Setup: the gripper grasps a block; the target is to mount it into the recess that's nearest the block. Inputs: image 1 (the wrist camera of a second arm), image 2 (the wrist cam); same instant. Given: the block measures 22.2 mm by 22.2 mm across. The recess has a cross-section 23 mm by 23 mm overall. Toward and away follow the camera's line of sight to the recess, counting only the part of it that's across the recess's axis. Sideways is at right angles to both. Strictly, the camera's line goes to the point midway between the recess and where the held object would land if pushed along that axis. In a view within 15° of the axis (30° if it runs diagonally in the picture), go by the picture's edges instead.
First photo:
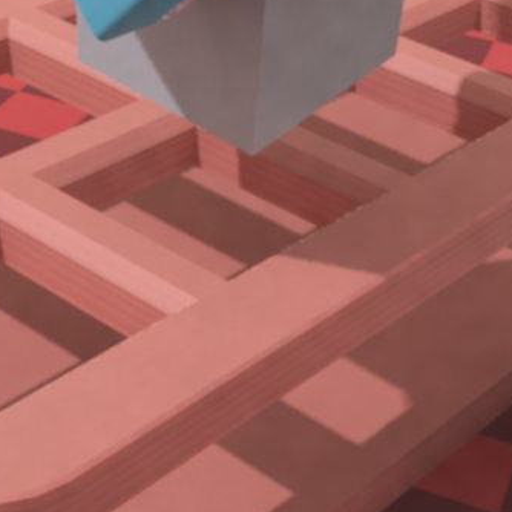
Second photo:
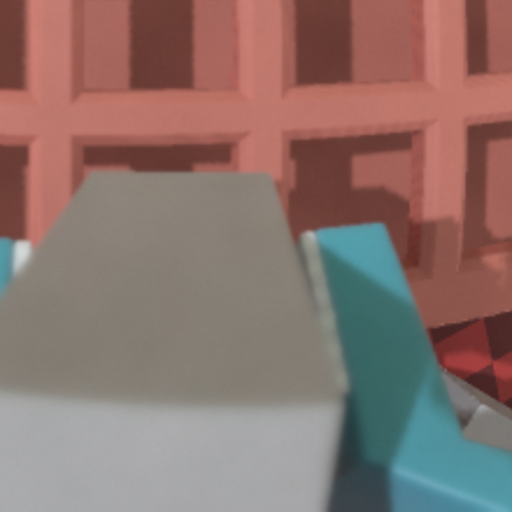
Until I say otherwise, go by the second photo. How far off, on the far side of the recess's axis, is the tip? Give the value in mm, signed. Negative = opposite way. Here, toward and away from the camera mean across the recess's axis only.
0.9

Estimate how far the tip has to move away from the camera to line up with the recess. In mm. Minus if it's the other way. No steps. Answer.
-0.9

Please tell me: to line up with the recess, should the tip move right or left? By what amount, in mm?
Left, 0.4 mm
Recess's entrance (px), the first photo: (211, 182)
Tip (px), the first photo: (236, 60)
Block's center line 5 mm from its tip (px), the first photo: (239, 17)
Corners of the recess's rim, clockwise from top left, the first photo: (54, 175), (197, 111), (365, 189), (226, 267)
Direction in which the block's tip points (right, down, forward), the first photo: [0.01, 0.75, 0.66]
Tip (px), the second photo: (179, 253)
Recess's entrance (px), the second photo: (162, 222)
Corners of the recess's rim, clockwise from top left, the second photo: (83, 147), (240, 144), (237, 291), (83, 296)
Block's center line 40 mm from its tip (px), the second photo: (151, 428)
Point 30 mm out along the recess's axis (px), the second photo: (191, 290)
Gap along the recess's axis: 13.9 mm
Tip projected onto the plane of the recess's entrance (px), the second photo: (167, 227)
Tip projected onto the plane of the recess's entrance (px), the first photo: (220, 183)

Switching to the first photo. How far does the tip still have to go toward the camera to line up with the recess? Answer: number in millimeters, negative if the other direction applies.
0.2
